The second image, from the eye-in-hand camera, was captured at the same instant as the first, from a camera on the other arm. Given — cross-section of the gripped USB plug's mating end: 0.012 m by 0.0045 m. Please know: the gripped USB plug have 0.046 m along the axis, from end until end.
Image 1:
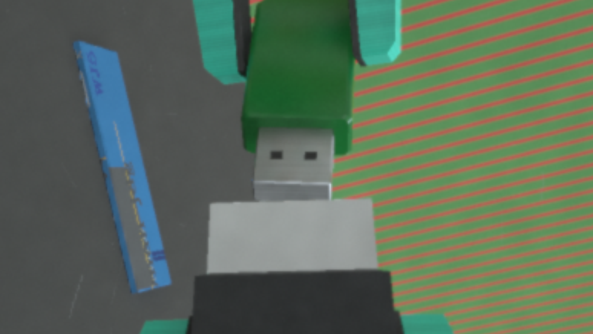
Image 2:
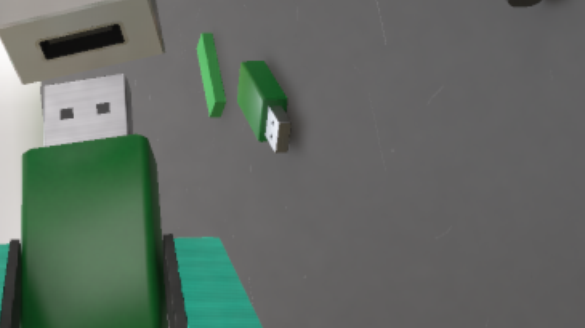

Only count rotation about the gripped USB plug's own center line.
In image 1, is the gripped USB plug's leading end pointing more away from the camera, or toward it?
Toward
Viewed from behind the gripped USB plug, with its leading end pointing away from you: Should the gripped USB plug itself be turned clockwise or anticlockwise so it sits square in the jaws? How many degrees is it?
Clockwise, 11°
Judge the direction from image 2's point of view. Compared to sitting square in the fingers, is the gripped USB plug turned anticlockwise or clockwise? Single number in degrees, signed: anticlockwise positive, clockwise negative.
+11
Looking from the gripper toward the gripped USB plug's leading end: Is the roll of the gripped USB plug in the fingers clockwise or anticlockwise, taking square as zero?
Anticlockwise
